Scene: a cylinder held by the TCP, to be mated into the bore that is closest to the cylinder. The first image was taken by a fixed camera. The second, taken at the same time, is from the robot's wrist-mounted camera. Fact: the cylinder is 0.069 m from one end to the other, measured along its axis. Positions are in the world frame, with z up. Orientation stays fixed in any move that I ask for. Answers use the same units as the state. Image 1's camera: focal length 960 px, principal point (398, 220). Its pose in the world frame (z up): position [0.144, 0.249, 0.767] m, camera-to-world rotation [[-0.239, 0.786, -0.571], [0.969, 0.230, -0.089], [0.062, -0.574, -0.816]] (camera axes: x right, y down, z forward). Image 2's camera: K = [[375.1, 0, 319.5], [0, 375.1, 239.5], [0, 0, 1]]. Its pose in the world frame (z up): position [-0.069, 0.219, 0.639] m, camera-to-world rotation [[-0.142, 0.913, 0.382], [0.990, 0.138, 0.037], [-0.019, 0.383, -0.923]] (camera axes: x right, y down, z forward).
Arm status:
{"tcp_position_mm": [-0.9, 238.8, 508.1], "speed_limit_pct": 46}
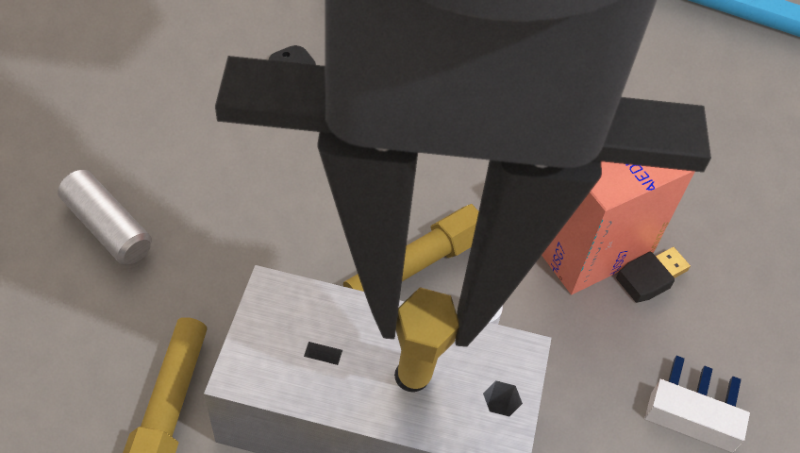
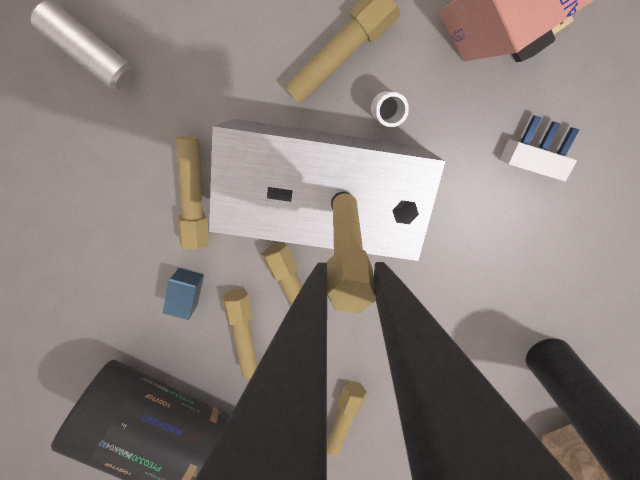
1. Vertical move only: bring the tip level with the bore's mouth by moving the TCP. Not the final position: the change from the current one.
[0.0, 0.0, -2.8]
